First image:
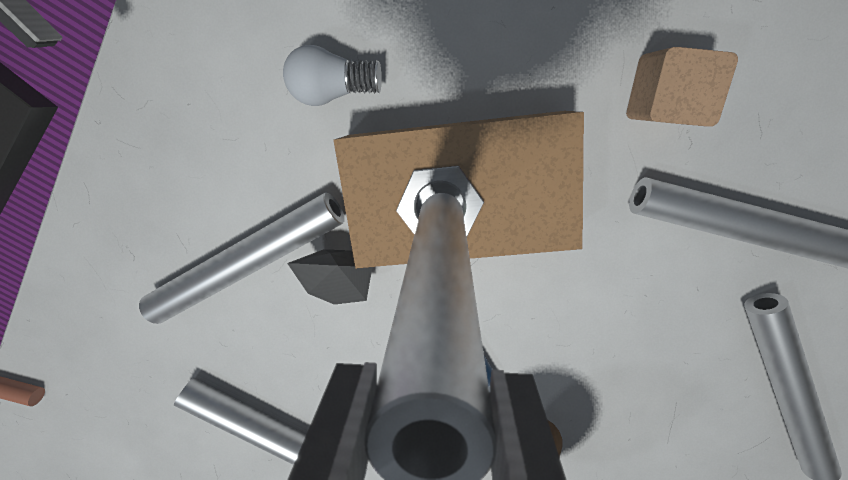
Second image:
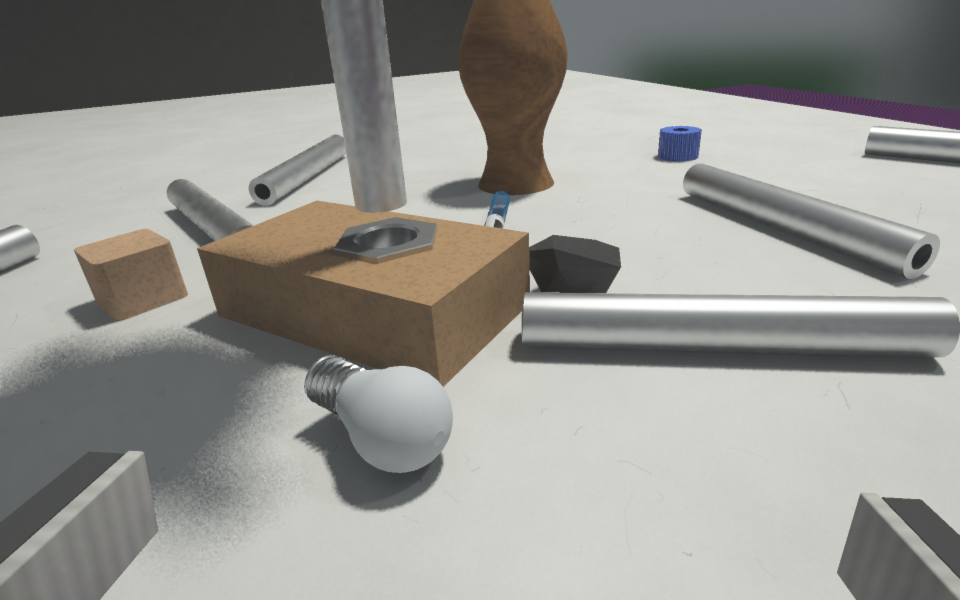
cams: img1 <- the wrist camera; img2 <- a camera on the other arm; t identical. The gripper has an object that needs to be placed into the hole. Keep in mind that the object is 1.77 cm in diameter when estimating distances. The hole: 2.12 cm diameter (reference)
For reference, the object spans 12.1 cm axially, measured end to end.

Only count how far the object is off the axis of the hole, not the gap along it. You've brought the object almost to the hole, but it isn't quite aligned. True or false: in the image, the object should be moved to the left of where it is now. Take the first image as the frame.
True
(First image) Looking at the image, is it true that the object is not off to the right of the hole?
No
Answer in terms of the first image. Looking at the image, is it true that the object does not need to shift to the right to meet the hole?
Yes
